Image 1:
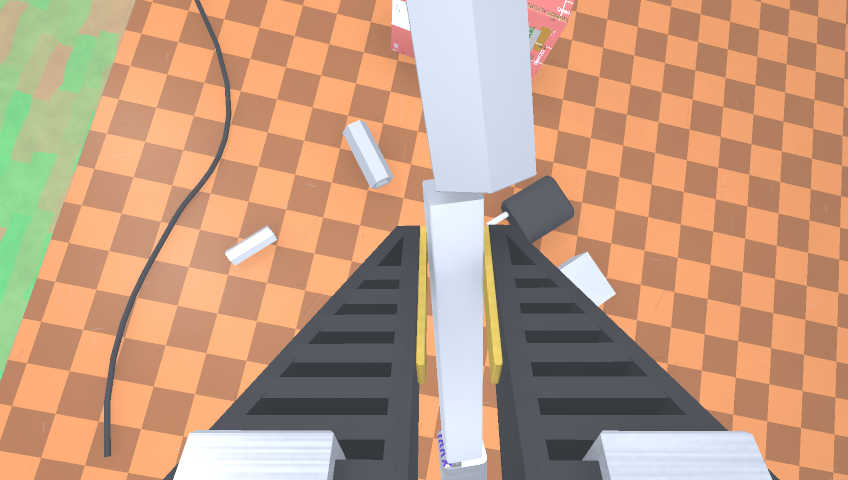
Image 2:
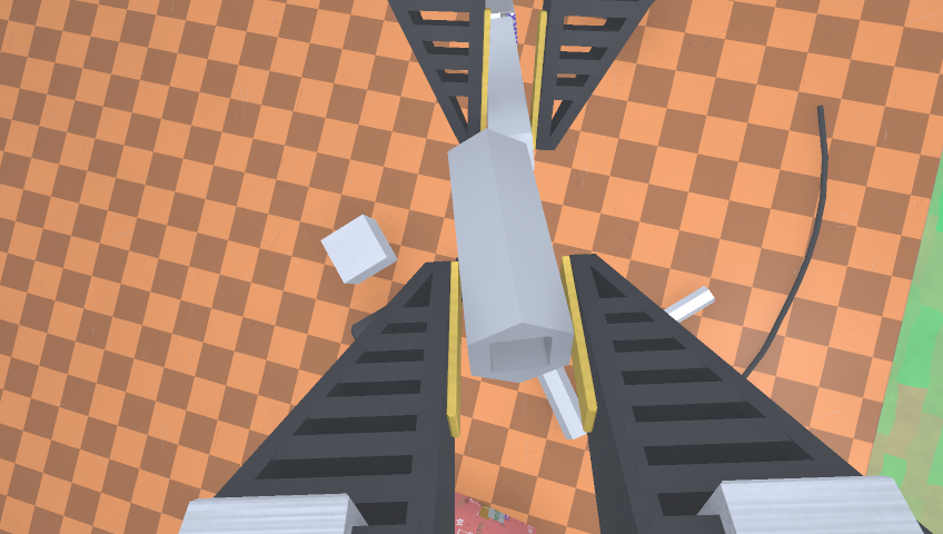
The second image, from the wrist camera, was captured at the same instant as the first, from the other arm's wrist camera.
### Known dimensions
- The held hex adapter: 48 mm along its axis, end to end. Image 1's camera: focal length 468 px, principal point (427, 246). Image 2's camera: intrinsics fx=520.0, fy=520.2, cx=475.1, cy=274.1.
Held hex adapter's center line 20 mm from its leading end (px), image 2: (498, 229)
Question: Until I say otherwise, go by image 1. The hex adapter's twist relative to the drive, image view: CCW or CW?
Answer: CW
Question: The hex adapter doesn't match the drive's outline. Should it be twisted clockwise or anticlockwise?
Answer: anticlockwise
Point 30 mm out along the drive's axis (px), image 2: (521, 240)
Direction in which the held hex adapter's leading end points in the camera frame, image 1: [0.16, 0.88, 0.45]
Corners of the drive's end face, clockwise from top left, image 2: (488, 138), (532, 132), (534, 170), (493, 175)
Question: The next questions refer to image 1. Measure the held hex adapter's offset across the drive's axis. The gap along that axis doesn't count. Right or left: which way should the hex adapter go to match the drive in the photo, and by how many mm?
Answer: Left, 5.3 mm
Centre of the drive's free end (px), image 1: (452, 189)
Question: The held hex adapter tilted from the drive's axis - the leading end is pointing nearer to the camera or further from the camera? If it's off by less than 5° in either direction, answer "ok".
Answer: Nearer
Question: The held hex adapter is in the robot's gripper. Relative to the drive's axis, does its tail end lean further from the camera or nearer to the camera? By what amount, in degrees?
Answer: 8° further
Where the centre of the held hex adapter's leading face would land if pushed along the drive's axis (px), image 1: (481, 183)
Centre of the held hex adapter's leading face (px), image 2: (487, 164)
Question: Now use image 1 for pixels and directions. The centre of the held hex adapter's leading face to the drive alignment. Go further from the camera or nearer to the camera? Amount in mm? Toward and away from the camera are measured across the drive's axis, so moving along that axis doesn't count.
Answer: 1.9 mm nearer
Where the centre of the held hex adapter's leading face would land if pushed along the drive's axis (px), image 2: (487, 160)
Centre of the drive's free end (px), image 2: (511, 154)
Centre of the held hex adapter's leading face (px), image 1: (481, 175)
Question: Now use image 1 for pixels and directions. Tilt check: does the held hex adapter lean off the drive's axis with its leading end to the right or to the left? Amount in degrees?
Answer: 6° right
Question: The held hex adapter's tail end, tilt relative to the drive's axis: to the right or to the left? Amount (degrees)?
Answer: 6° left
